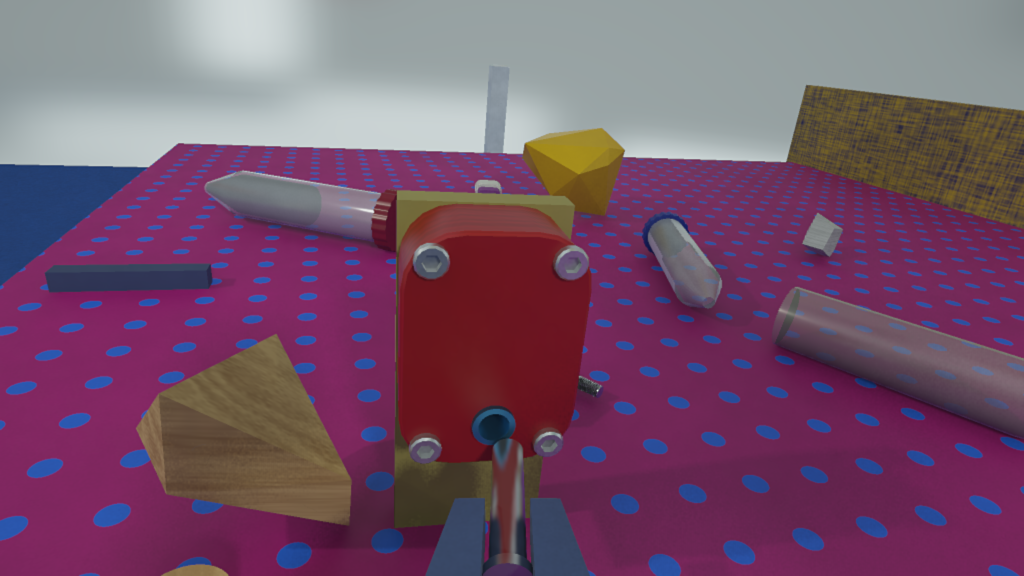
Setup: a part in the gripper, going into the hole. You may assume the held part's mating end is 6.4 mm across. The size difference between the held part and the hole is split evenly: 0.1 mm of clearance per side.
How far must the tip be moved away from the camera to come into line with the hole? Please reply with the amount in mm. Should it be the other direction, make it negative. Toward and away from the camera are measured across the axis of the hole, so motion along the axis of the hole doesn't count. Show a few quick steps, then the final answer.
Tip at [507, 451], hole at [494, 427]
Gap along the axis ≈ 2.1 mm
Pushed straight in, it lands at [505, 445]
Its miss has a component of 20.4 px farther from the camera
Scale that way ≈ 3.82 px/mm
Offset = 20.4 / 3.82 = 5.3 mm
Answer: -5.3

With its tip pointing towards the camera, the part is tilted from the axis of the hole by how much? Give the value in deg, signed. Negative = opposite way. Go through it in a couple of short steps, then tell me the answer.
If it were straight, the part would be seen about 40° from end-on
It's seen about 37° from end-on
Its tail end leans 40 - 37 = 3° closer to the camera, so its tip points farther from the camera
Answer: -3

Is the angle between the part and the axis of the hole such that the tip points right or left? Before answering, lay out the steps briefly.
Tip at [507, 451]
30 mm back along its center line: [507, 567]
If it were straight, that would be at [540, 569]
The difference has a component of 31.3 px left
At about 6.17 px/mm, that's 31.3 / 6.17 = 5.1 mm
Its tail end leans asin(5.1 / 30) = 10° that way, so its tip points right
Answer: Right
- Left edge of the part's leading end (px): [492, 454]
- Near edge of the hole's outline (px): [490, 414]
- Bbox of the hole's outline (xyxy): [478, 414, 509, 440]
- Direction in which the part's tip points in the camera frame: [0.00, -0.37, 0.93]
